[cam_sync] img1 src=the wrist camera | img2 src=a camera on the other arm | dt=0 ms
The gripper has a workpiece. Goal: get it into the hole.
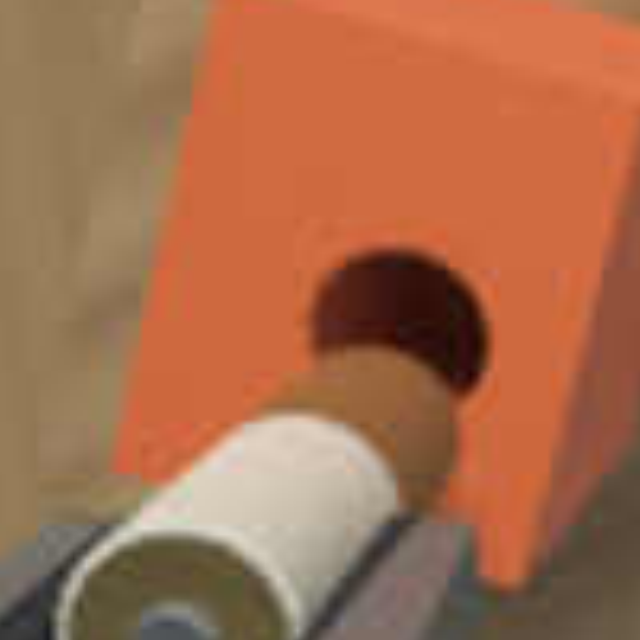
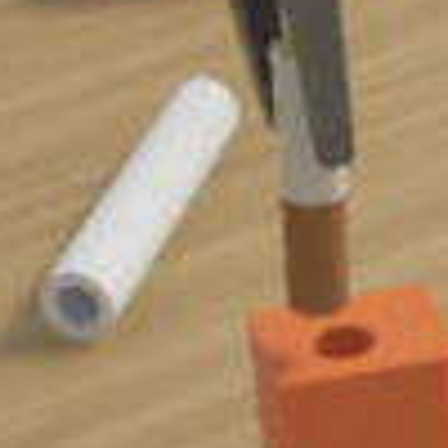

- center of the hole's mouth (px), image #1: (397, 341)
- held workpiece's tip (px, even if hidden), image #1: (373, 433)
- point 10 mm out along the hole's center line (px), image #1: (354, 371)
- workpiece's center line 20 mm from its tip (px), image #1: (300, 511)
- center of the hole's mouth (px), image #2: (341, 341)
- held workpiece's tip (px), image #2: (318, 302)
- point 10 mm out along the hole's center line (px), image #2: (337, 287)
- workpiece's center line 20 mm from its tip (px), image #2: (313, 192)
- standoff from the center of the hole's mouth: 9 mm
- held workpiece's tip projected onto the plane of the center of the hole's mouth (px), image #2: (322, 349)
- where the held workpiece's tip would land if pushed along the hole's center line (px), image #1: (409, 404)
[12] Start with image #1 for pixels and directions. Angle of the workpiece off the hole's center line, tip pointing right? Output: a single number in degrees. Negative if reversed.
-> -4
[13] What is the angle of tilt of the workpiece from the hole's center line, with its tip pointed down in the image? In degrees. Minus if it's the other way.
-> 0
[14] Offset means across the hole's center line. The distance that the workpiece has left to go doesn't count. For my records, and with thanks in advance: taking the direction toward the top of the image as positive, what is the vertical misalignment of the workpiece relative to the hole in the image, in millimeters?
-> -4 mm
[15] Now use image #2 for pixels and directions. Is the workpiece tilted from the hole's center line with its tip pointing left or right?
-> left
